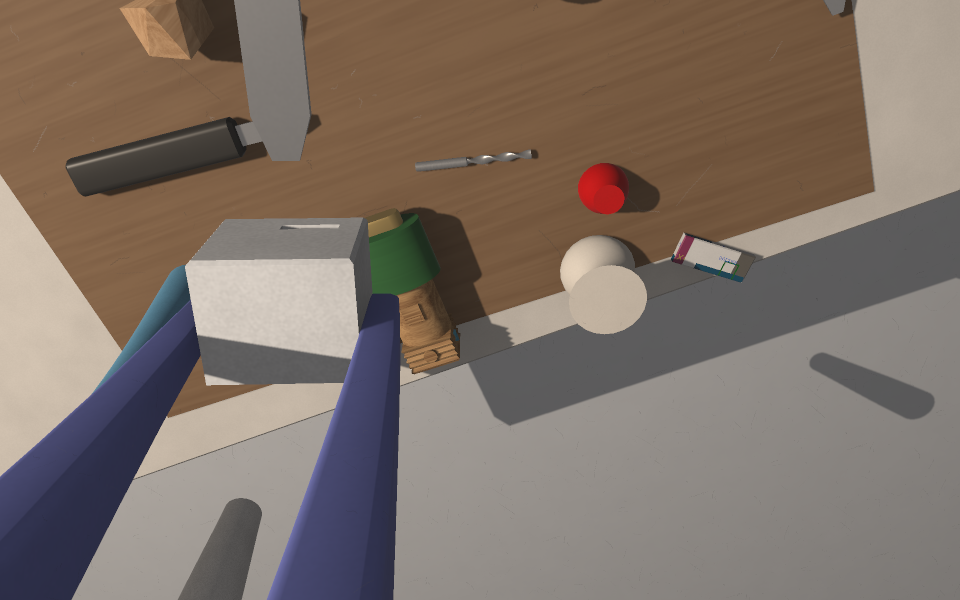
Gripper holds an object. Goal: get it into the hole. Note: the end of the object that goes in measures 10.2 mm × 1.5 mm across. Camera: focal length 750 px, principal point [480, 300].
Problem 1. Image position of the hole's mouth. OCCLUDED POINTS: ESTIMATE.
[309, 226]
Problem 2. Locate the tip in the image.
[286, 160]
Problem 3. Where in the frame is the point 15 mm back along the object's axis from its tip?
[276, 73]
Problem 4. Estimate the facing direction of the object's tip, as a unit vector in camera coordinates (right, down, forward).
[0.00, 0.88, 0.47]
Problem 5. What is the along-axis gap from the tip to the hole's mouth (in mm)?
14.5
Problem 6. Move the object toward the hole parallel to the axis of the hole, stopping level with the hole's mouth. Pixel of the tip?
[295, 237]
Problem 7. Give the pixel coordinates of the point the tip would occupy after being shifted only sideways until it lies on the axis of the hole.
[302, 152]
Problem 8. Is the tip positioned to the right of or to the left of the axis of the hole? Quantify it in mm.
2.9 mm left
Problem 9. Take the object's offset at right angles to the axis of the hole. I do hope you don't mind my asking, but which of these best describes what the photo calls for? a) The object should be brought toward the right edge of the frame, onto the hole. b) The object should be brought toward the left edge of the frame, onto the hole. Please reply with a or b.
a
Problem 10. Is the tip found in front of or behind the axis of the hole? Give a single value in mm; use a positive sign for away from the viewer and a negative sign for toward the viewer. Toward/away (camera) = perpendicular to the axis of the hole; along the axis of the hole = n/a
-5.1
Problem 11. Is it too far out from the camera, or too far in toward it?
Too far in toward the camera, 5.1 mm.
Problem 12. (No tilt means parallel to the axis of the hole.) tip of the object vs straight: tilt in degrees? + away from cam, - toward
+2.9°
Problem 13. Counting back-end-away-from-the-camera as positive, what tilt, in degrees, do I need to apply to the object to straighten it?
2.9 degrees
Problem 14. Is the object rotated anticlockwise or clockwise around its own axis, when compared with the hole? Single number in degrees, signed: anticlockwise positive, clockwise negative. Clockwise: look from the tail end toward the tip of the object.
-0.8
